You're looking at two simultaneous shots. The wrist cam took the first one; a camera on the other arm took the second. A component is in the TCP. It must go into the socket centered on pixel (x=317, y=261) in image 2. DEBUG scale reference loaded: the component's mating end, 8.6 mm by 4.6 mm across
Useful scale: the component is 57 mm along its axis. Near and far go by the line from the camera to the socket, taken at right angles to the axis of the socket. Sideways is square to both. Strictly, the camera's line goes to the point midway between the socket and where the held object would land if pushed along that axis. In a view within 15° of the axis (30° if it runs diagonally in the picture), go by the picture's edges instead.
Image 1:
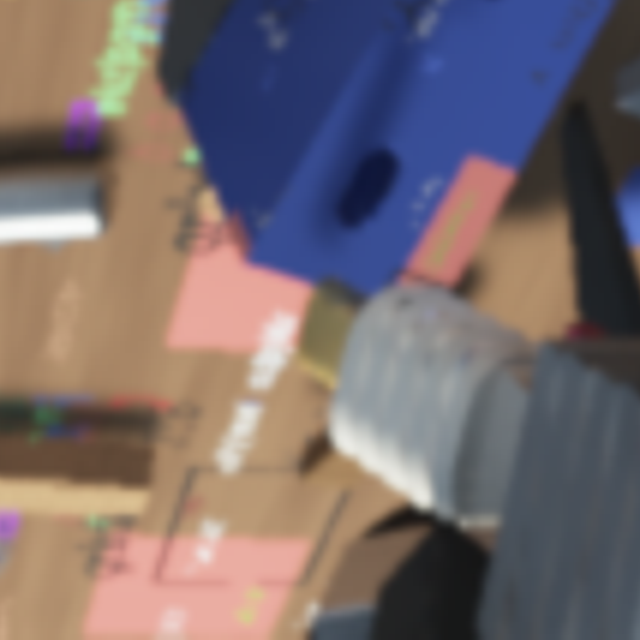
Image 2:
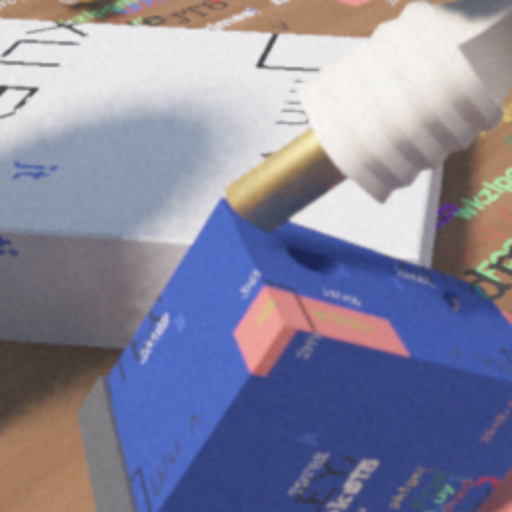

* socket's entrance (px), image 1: (369, 188)
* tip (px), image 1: (317, 319)
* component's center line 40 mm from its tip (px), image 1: (579, 480)
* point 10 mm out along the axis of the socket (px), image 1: (401, 246)
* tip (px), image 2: (247, 210)
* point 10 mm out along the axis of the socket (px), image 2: (360, 198)
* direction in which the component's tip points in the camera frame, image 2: [-0.82, 0.56, 0.14]
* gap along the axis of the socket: 0.0036 m
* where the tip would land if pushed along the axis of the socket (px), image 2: (232, 235)
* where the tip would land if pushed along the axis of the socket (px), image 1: (307, 297)

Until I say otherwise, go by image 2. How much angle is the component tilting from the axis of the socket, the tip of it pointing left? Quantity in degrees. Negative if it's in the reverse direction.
21.0

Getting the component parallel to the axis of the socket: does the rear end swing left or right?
left

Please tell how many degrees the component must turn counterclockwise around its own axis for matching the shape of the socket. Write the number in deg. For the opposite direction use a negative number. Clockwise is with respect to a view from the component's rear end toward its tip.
-7.6

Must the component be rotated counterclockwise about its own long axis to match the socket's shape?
no

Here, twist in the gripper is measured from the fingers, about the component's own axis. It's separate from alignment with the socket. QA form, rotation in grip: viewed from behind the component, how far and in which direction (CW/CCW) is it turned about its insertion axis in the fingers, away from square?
9.2° CCW

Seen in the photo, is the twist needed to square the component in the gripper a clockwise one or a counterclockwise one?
It's a clockwise twist.

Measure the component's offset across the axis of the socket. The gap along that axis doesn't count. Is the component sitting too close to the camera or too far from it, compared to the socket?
Too close

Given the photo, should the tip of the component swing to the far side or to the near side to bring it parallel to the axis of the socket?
far side

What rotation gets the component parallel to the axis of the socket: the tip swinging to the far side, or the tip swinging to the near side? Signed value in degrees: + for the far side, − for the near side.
2.3

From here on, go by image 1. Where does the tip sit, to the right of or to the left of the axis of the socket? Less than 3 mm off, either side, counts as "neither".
left

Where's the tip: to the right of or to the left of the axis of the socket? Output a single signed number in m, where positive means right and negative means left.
-0.0104
